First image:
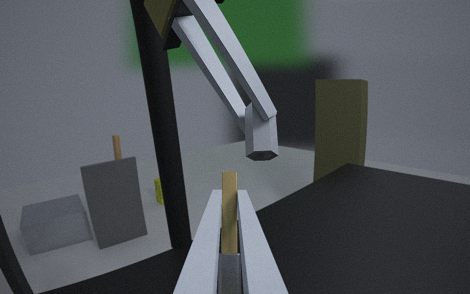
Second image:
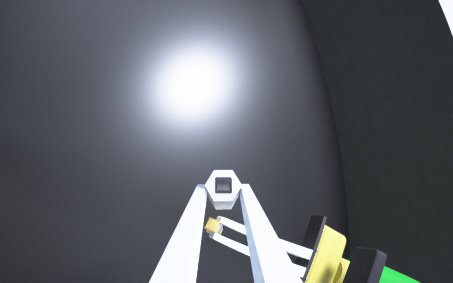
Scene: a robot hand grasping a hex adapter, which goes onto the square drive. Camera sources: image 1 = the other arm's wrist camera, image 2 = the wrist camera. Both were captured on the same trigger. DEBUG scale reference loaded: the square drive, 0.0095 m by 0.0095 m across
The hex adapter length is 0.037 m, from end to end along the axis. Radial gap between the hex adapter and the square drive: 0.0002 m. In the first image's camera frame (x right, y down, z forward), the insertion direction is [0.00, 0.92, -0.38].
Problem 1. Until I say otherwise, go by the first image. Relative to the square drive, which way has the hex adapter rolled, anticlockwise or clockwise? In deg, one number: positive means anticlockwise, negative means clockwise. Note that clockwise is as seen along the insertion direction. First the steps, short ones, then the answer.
Across its leading end, its midline runs from [249, 154] to [274, 158]
Matched to the square drive, that would run from [247, 156] to [276, 156]
So it's rolled about 24° anticlockwise
So: 24

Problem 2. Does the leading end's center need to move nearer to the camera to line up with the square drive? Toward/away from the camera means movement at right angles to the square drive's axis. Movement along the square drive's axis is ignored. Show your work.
Leading end at [262, 156], square drive at [229, 172]
Gap along the axis ≈ 11.5 mm
Pushed straight on, it lands at [262, 172]
Its miss has a component of 0.6 px further from the camera
Scale that way ≈ 0.42 px/mm
Offset = 0.6 / 0.42 = 1.4 mm
So: Yes

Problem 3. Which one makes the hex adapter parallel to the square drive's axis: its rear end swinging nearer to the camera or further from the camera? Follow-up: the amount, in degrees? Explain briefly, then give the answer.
Leading end at [262, 156]
30 mm back along its center line: [260, 116]
If it were straight, that would be at [260, 116]
The difference has a component of 0.0 px nearer to the camera
At about 0.67 px/mm, that's 0.0 / 0.67 = 0.0 mm
Its rear end leans asin(0.0 / 30) = 0° that way
So: 0 degrees

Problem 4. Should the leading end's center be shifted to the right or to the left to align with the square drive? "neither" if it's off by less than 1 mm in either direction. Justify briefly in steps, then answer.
Leading end at [262, 156], square drive at [229, 172]
Gap along the axis ≈ 11.5 mm
Pushed straight on, it lands at [262, 172]
Its miss has a component of 33.3 px to the right
Scale that way ≈ 1.54 px/mm
Offset = 33.3 / 1.54 = 21.6 mm
So: Left

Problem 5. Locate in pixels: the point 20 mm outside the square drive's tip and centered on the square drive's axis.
[229, 144]

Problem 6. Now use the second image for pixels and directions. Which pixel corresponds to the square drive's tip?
[211, 224]

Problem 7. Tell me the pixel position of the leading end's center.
[223, 196]

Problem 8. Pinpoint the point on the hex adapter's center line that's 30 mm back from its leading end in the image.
[223, 188]

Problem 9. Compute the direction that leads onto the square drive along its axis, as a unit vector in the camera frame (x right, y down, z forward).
[-0.02, 0.41, 0.91]

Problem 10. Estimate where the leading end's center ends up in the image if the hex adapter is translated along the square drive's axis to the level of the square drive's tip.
[223, 199]
